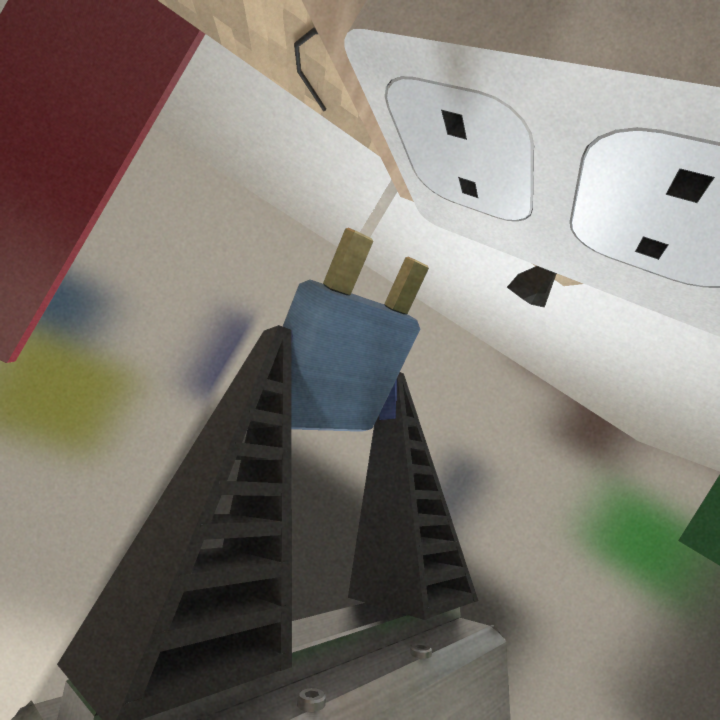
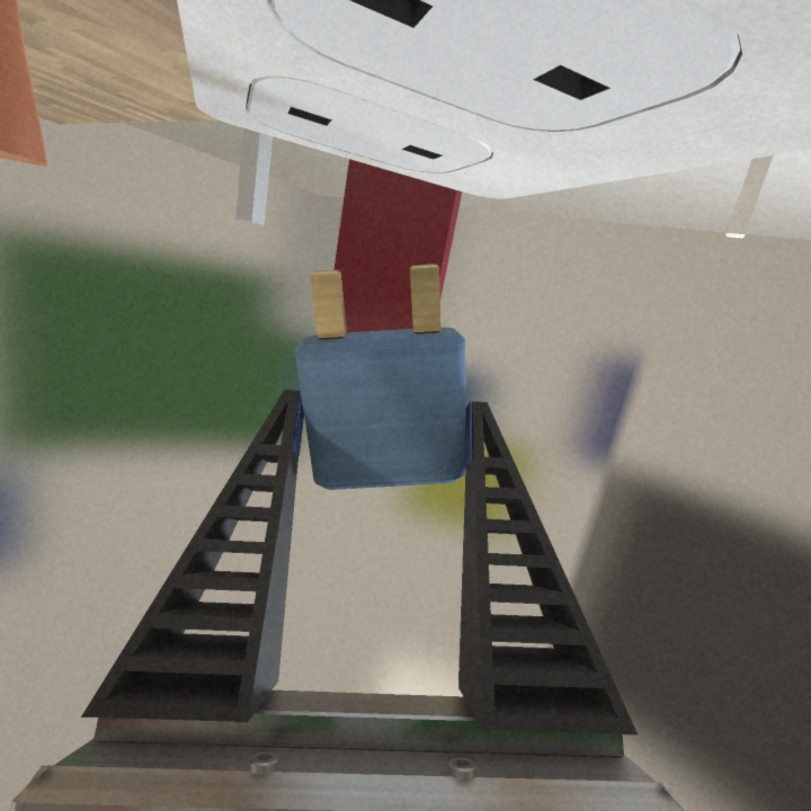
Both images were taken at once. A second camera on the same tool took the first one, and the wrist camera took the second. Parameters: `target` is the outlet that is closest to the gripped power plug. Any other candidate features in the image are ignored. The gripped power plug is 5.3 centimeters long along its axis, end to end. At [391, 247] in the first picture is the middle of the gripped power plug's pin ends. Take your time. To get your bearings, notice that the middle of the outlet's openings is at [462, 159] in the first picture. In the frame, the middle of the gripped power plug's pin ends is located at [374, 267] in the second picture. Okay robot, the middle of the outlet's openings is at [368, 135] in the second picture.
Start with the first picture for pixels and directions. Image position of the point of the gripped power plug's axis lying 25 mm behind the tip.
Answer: [352, 335]
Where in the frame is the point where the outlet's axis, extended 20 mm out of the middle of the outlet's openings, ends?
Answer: [417, 234]
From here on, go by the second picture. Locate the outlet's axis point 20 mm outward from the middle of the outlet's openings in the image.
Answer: [352, 247]
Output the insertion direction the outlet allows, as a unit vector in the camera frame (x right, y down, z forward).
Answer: [0.18, -0.95, -0.26]
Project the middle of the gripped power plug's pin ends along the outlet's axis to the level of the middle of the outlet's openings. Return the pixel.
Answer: [392, 155]
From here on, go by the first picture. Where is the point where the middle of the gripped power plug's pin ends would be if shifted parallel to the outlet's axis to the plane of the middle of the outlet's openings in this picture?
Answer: [437, 170]
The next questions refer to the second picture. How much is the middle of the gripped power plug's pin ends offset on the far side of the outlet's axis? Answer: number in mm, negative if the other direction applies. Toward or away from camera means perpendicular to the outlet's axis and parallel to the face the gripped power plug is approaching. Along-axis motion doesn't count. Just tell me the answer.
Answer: +10.4
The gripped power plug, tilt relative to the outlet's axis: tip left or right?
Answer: Left
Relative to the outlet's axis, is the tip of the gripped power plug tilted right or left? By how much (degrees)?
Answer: 14 degrees left
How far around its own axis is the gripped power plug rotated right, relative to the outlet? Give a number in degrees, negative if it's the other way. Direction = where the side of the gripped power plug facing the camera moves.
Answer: -20
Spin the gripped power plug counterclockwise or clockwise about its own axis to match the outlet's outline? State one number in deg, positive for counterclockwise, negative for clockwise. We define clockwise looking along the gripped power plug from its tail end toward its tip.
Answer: -20
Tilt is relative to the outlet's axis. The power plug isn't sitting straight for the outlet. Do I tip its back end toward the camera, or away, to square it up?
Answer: Toward
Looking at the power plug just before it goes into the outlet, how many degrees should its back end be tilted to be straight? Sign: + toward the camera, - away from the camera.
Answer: +4°
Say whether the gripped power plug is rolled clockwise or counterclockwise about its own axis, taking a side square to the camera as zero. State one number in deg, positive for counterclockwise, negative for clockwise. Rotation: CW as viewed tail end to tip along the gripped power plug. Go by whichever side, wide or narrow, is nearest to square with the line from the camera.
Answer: +3
